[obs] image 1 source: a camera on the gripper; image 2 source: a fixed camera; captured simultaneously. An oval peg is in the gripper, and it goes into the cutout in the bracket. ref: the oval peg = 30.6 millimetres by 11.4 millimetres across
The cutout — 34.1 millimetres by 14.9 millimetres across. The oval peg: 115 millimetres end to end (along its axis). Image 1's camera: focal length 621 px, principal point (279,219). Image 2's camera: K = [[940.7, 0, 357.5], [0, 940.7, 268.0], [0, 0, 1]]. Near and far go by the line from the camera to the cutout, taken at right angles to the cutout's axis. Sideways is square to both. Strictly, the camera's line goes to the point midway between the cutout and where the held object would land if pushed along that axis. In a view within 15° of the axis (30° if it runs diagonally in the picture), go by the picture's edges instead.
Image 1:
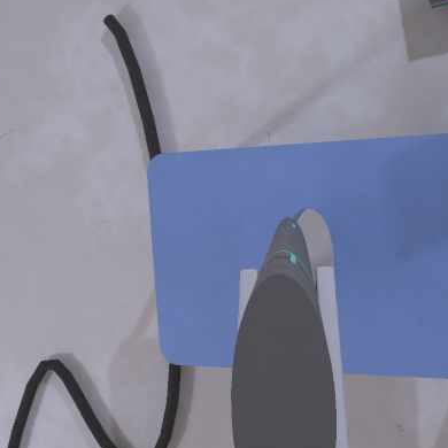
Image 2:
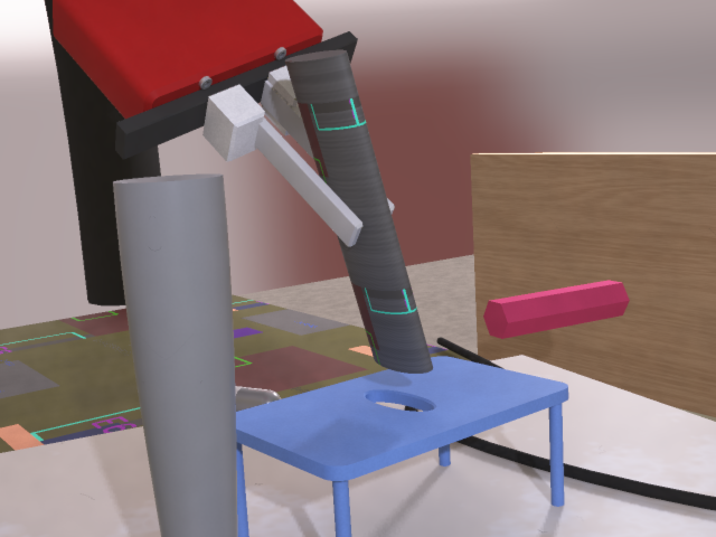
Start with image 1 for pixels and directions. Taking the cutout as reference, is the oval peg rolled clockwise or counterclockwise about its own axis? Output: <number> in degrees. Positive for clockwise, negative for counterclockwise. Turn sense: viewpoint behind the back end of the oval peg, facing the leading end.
1
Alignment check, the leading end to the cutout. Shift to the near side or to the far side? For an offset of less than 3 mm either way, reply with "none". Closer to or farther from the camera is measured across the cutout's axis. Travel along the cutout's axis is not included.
none
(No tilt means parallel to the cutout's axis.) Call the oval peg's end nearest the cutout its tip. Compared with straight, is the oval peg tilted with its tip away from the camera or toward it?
It's tilted with its tip away from the camera.
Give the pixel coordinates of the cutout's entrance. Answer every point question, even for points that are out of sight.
(310,262)
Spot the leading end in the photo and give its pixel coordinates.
(290,269)
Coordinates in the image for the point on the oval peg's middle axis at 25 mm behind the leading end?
(289,282)
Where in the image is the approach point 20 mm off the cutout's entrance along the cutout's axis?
(291,274)
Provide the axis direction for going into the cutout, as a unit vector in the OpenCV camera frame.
[0.31, -0.09, 0.95]
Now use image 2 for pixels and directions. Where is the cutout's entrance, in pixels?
(398,400)
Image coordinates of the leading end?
(402,362)
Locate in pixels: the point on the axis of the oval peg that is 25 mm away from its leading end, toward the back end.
(385,302)
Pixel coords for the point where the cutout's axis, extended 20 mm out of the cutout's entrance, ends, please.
(396,347)
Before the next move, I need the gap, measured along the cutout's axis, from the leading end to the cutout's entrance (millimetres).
14
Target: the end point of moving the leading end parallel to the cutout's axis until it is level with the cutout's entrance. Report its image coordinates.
(404,398)
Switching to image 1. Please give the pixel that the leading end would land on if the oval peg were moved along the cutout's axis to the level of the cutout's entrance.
(303,261)
